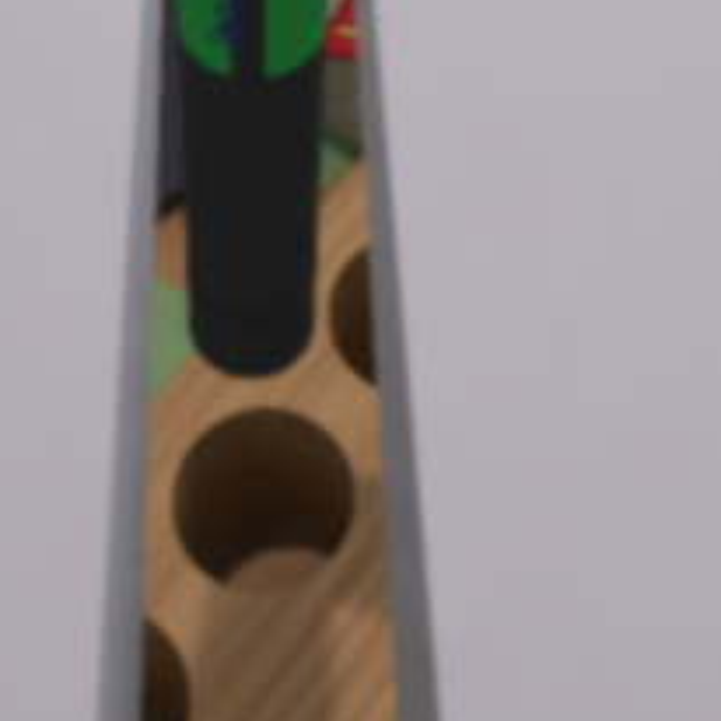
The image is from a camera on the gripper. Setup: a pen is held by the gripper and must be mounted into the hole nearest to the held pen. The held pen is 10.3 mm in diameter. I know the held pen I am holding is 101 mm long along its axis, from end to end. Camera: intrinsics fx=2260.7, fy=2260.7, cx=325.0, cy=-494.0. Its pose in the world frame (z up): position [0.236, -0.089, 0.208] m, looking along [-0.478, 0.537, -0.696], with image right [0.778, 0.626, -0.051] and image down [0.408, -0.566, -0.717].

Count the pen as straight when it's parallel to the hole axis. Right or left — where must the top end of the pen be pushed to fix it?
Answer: It must be pushed to the left.
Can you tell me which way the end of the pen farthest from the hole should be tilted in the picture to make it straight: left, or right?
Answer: Left
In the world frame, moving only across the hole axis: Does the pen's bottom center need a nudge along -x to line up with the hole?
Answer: No
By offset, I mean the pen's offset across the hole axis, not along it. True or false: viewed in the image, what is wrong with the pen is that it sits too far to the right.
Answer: True
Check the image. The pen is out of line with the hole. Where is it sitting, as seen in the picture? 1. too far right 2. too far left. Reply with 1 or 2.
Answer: 1
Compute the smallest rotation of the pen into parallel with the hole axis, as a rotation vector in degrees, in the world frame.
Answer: [6, 0, 0]
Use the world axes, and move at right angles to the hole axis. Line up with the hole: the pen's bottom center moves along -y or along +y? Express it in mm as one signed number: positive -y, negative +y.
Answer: 3
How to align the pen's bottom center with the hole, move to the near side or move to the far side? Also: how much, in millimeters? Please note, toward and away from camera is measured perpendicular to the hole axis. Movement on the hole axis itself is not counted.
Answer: 3 mm to the near side
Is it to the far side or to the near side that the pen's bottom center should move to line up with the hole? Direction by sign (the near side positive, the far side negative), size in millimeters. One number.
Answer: 3
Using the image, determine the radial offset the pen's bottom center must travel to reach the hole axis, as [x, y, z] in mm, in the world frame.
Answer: [1.2, -2.8, 0.0]
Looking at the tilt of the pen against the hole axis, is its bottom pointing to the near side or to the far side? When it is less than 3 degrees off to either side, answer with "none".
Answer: Near side
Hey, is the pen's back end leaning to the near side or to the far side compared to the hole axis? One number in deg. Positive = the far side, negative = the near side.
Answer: 4
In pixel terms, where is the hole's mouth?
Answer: (263, 497)
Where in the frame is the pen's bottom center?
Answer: (251, 327)
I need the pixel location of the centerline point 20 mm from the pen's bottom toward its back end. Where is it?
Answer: (252, 181)
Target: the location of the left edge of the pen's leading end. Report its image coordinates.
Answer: (200, 335)
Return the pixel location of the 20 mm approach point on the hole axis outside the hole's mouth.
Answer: (245, 396)
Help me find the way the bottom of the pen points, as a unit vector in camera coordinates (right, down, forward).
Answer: [-0.02, 0.77, 0.63]
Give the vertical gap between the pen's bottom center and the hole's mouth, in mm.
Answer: 26
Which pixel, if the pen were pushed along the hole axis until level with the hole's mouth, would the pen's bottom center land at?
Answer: (273, 463)
